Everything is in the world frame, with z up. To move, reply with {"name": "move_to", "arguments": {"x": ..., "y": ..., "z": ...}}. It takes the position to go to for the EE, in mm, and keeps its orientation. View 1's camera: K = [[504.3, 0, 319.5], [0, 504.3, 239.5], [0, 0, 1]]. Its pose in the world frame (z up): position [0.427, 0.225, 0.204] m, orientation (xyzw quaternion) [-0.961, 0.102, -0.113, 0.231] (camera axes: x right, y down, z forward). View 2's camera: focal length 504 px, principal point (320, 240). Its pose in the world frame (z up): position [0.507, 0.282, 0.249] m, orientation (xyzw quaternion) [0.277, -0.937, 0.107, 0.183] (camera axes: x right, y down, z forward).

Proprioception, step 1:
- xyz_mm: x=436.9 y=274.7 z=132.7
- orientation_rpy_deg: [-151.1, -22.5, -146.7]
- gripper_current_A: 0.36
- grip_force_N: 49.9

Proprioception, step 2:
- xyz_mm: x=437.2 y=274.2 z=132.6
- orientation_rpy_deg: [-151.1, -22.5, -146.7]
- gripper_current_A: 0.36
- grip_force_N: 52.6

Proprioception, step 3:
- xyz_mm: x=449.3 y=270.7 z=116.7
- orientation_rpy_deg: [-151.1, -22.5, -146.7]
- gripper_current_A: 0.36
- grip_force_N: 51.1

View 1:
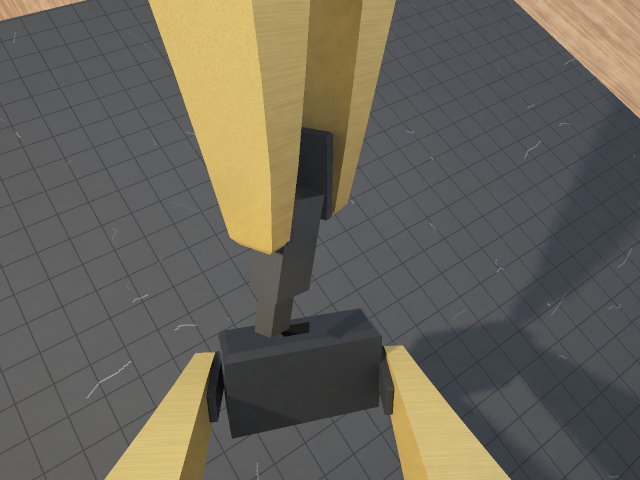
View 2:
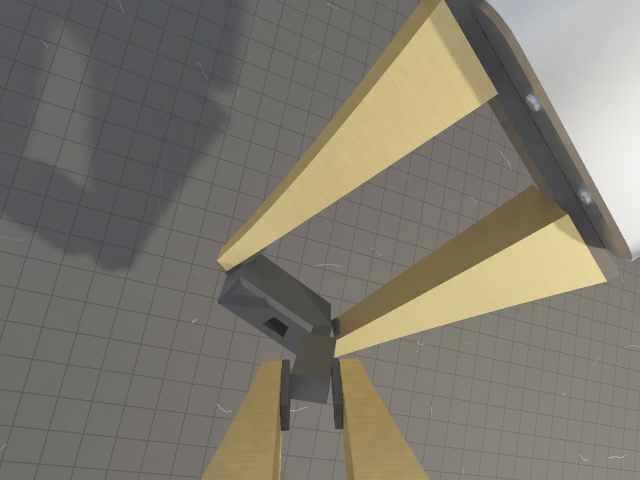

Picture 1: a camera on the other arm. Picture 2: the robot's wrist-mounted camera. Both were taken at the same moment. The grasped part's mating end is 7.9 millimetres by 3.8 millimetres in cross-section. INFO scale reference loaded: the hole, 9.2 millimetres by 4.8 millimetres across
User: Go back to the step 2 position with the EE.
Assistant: {"name": "move_to", "arguments": {"x": 437.2, "y": 274.2, "z": 132.6}}

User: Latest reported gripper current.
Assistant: 0.36 A
